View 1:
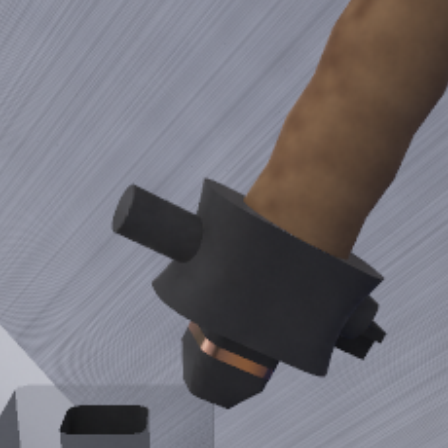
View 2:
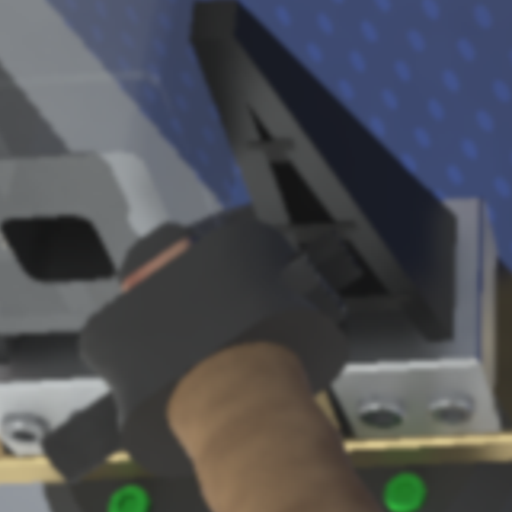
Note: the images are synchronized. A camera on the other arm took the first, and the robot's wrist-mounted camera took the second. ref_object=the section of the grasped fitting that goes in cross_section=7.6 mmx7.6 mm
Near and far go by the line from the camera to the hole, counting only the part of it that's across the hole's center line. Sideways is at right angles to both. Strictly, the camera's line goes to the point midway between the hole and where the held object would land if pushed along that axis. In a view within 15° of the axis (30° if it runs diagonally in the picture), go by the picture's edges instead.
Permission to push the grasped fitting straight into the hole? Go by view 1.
No. Tilt the grasped fitting's rear end 27.8 degrees left, pivoting on its leading end. Turn it 15.2 degrees clockwise, as seen from its rear end. Move the grasped fitting 9.7 mm left and 1.0 mm closer to the camera. Then push it straight in.
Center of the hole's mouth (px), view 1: [105, 419]
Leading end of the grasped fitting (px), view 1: [206, 392]
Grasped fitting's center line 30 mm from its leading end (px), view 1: [371, 91]
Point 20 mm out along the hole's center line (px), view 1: [93, 201]
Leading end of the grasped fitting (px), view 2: [162, 248]
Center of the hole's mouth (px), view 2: [59, 250]
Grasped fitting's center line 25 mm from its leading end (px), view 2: [274, 468]
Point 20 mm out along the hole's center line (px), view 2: [11, 448]
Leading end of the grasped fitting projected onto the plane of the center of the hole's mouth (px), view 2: [166, 229]
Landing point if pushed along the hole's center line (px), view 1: [206, 413]
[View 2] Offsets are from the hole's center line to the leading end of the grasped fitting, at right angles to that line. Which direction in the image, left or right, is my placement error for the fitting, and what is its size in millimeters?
Right, 7.8 mm
